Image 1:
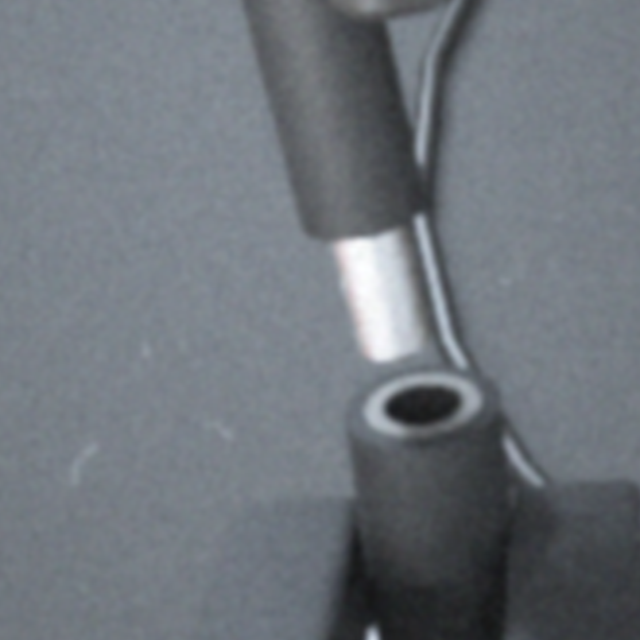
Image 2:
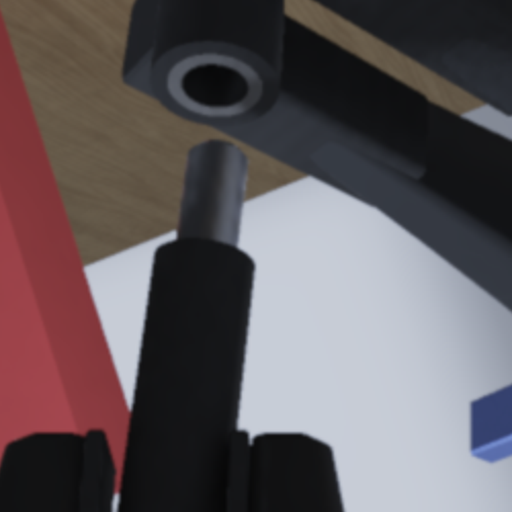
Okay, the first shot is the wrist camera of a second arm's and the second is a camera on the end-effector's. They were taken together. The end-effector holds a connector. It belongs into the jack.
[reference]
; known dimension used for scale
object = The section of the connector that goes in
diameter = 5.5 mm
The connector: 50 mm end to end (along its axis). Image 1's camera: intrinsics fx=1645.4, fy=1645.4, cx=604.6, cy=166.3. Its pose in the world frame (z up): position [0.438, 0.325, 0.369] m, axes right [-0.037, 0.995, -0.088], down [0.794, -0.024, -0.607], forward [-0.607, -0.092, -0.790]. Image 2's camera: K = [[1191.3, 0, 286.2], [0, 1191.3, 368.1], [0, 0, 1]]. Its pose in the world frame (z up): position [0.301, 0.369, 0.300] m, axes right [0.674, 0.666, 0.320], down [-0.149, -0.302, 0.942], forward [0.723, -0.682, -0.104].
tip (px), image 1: (398, 347)
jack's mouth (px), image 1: (423, 404)
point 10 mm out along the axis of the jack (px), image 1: (408, 285)
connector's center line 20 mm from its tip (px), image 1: (335, 93)
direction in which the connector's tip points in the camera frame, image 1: [0.16, 0.90, 0.41]
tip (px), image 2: (218, 150)
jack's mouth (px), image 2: (214, 85)
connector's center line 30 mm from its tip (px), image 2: (177, 474)
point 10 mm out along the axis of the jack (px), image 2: (207, 177)
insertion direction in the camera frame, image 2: [0.04, -0.90, 0.44]
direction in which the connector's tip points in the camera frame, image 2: [0.09, -0.93, 0.35]
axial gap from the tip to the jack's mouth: 5.9 mm
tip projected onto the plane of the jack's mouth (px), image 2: (223, 98)
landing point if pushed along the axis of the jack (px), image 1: (407, 417)
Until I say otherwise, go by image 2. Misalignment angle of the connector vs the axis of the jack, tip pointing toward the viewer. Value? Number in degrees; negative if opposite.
5.5
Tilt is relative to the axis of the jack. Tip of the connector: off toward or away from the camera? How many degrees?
Toward, 5.5°
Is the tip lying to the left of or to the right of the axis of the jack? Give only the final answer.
right
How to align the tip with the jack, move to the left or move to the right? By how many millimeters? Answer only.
left, 0.8 mm
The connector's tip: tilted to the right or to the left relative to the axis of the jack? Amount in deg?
right, 2.2°
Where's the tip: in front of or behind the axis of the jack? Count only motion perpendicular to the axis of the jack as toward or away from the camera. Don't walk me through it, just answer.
behind
